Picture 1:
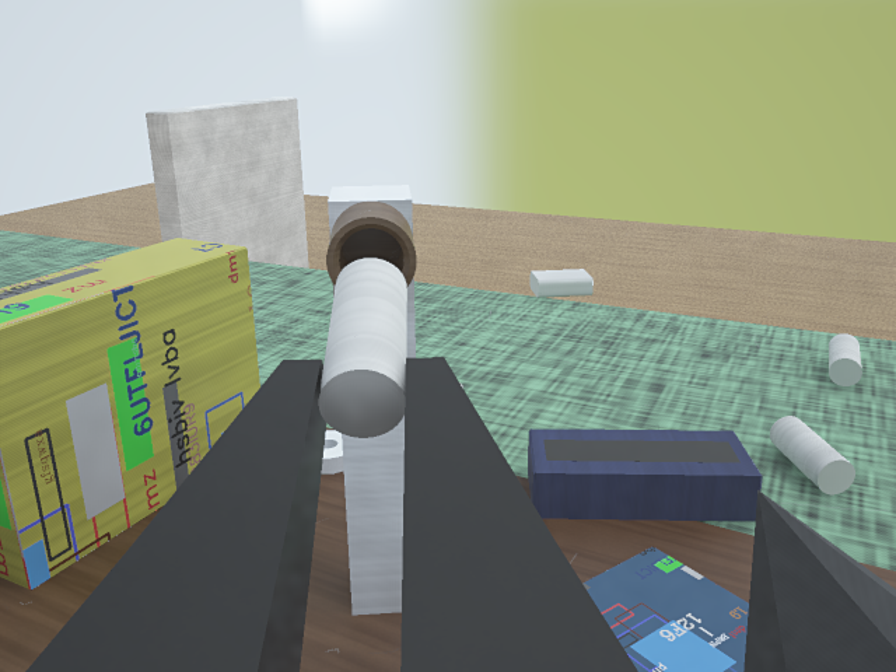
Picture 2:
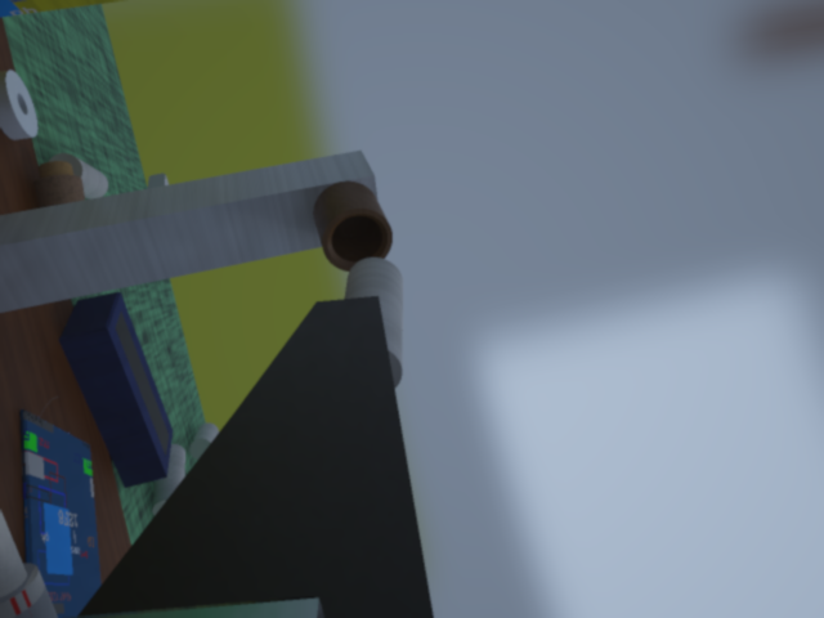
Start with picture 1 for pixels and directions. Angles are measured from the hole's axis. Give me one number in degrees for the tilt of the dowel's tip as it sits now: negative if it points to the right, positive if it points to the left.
-3°
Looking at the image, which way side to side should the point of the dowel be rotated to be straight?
Left
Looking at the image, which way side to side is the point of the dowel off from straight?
Right
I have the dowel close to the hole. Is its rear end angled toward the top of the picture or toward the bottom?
Bottom
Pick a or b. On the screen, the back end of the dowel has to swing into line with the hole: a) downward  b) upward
b
